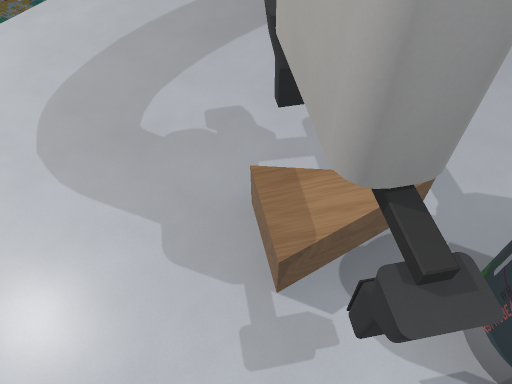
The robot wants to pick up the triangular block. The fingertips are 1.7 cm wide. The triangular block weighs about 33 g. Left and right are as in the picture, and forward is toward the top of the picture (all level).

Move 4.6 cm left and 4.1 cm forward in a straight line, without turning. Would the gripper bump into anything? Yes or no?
No
